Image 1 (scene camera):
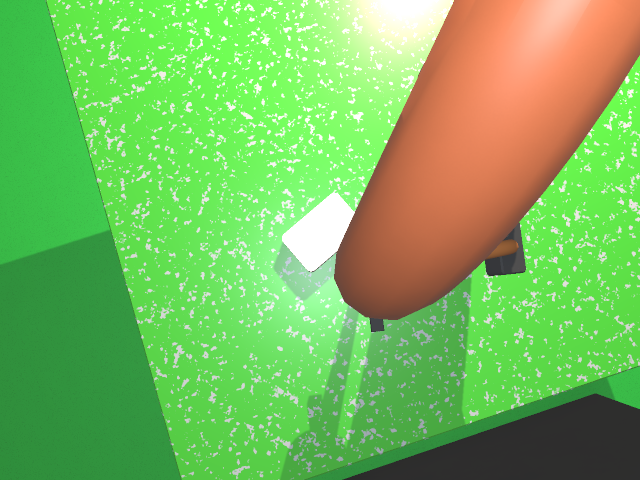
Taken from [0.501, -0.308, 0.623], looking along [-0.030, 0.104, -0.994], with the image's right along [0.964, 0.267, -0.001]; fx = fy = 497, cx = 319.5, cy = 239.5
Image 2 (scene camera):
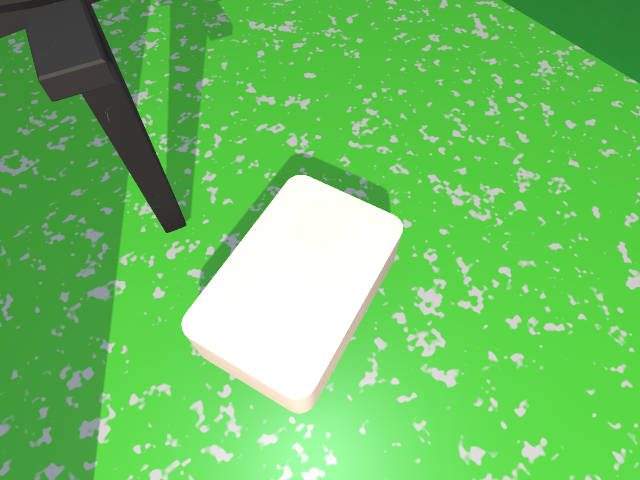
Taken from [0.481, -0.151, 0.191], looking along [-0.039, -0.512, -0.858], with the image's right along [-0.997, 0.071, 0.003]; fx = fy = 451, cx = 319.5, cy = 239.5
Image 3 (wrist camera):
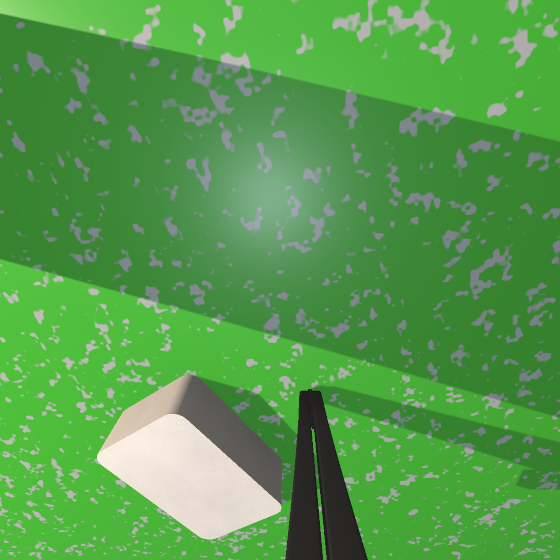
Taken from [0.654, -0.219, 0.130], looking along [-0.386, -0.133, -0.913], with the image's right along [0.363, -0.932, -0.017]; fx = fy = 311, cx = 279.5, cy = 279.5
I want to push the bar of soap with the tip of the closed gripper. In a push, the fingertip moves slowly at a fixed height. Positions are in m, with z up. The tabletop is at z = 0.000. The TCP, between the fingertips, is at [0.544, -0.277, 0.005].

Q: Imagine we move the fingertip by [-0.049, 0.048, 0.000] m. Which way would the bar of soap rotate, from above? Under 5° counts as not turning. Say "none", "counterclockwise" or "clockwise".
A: counterclockwise

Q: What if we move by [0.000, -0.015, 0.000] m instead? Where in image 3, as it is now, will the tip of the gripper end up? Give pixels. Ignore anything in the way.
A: [334, 404]

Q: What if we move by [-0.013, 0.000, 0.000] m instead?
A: [299, 413]
